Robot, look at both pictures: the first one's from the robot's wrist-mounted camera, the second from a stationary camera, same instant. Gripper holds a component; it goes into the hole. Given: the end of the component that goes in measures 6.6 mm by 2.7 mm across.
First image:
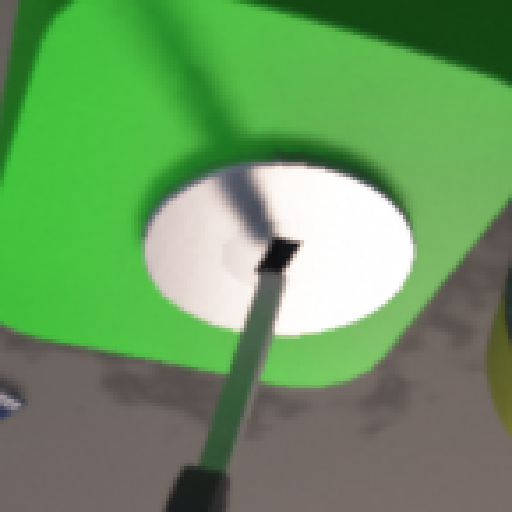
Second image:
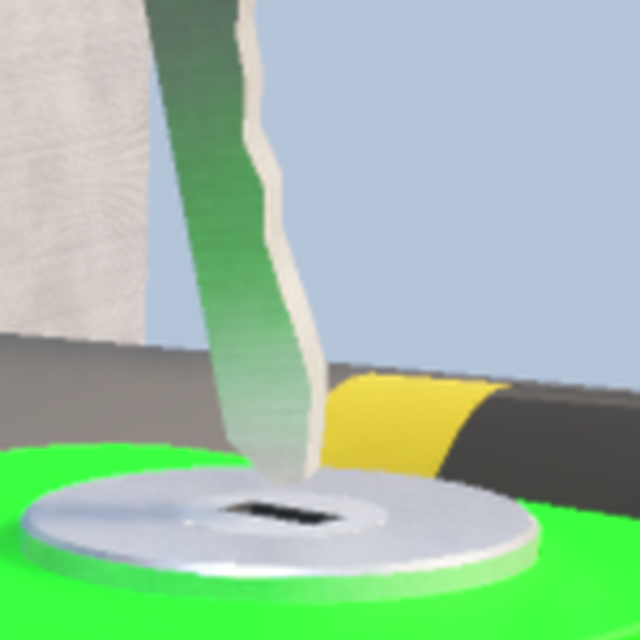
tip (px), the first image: (275, 279)
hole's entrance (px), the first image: (278, 257)
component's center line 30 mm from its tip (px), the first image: (210, 490)
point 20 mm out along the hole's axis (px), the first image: (280, 407)
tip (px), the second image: (295, 475)
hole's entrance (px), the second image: (281, 513)
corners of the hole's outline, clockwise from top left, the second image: (213, 509), (251, 501), (349, 517), (312, 526)
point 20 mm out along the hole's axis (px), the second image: (289, 177)
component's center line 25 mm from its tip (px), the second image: (220, 69)
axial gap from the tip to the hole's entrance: 2 mm
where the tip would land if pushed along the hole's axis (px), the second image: (294, 516)
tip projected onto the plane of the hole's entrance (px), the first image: (275, 262)
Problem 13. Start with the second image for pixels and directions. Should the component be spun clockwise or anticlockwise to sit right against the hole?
clockwise
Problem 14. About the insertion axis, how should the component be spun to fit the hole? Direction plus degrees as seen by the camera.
CW 17°
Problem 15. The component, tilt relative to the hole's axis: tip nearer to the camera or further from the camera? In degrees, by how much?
further, 10 degrees
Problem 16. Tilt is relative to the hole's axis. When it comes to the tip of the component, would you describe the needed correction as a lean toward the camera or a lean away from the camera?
Toward
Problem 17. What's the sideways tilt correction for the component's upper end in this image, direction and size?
Right, 11°
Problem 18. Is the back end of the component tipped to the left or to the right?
left
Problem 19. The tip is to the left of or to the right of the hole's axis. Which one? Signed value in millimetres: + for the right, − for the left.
1
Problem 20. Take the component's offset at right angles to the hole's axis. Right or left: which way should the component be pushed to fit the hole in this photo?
It should be pushed to the left.
